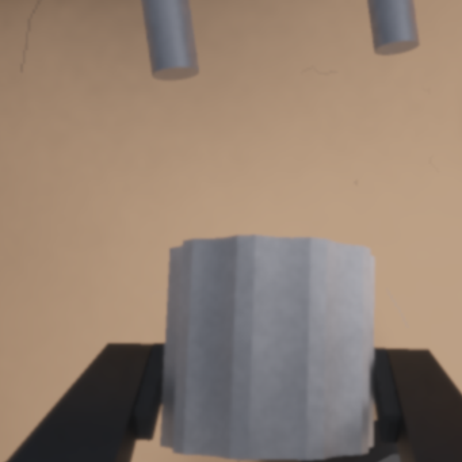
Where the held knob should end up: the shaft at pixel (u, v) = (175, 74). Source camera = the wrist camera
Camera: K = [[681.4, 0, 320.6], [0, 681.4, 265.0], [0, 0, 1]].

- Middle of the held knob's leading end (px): [273, 253]
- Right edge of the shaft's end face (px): [199, 71]
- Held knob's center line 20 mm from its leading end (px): [269, 412]
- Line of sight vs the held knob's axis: 81 deg
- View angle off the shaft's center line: 75 deg
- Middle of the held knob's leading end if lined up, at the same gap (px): [203, 263]
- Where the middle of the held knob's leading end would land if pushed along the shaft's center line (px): [245, 52]

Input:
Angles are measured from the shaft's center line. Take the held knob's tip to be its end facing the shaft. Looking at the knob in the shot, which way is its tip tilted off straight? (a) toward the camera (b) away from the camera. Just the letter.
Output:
b

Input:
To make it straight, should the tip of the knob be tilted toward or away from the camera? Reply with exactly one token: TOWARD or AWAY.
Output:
TOWARD

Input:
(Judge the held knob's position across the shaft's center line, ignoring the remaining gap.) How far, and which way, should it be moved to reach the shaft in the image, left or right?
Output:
9.4 mm left

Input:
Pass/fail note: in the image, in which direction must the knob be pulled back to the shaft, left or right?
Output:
Left

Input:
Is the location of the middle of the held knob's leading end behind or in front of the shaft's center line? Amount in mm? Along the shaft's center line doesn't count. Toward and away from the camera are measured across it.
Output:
In front, 6.3 mm

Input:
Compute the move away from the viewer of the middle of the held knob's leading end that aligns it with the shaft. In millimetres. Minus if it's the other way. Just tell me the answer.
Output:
6.3
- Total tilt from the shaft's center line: 13 deg
